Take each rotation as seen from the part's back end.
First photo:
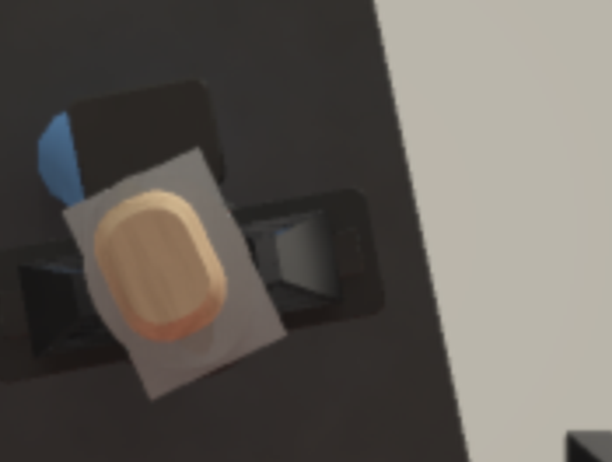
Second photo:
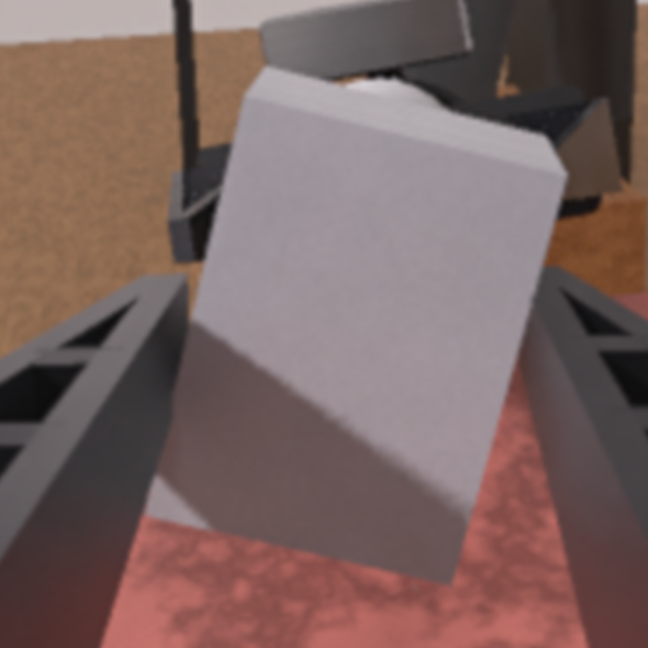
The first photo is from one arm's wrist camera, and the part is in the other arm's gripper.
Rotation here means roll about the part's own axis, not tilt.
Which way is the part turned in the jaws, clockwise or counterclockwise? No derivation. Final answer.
Clockwise

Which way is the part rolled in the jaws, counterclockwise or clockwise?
Clockwise
